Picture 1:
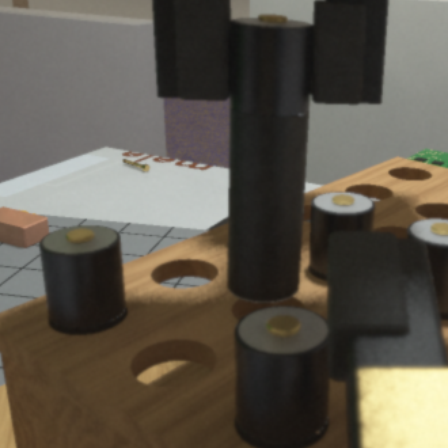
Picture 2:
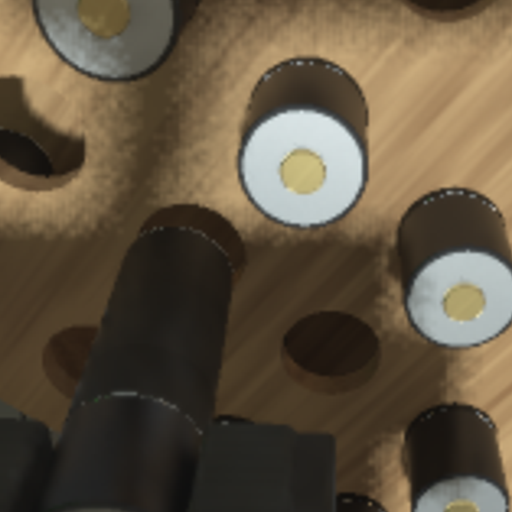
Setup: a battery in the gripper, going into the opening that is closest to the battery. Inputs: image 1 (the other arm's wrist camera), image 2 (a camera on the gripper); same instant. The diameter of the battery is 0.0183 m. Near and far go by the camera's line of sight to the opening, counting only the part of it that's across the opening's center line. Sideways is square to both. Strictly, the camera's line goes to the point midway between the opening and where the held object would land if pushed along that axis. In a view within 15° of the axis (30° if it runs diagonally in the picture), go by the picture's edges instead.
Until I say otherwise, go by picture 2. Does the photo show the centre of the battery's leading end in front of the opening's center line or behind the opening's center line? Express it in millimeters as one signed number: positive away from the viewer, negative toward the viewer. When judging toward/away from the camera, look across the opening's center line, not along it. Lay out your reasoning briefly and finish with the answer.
Picture 2: tip at (178,275), opening at (191,254)
Picture 1: tip at (263,286), opening at (268,308)
Let g be the gap along the axis, d the offset away from picture 2's camera, and s the offset to the right in picture 2
s ≈ -1.0 mm
In picture 2 it looks 4.0 mm out along the axis: 0.48 g + 0.88 d + 0.01 s = 4.0
In picture 1 it looks 5.6 mm out along the axis: 0.87 g - 0.46 d - 0.18 s = 5.6
Solving: g = 6.7 mm, d = 0.9 mm
=> 0.9
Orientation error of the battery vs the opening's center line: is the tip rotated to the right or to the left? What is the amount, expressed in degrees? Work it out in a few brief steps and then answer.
Tip at (178,275)
50 mm back along its center line: (128,472)
If it were straight, that would be at (117,472)
The difference has a component of 11.1 px to the right
At about 8.4 px/mm, that's 11.1 / 8.4 = 1.3 mm
Its back end leans asin(1.3 / 50) = 1° that way, so its tip points to the left
=> 1 deg left
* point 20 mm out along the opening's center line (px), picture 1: (268,237)
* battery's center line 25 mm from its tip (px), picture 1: (266,194)
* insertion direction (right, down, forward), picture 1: [-0.04, 0.93, 0.37]
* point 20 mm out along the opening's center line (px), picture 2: (173,314)
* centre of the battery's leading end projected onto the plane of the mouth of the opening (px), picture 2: (184,256)
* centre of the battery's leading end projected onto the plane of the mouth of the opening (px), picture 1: (263,309)
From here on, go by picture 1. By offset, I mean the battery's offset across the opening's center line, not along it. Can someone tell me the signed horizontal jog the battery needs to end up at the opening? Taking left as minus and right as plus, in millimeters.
+1.3 mm
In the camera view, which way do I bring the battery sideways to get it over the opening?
To the right
